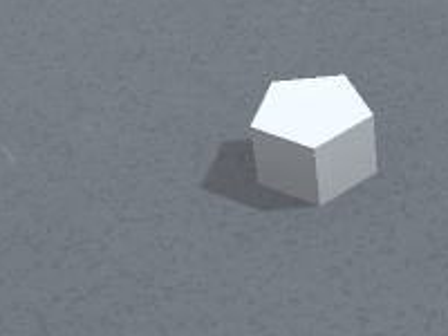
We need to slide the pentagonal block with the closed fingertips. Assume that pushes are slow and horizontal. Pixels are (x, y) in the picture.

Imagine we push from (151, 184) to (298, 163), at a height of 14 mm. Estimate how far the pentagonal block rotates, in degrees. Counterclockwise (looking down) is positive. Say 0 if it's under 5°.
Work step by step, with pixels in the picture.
In the picture, it goes mostly right.
The center of mass is at (313, 137).
The push's line passes below the center of mass.
Pushing right, below the center of mass, turns it counterclockwise.
Answer: 14
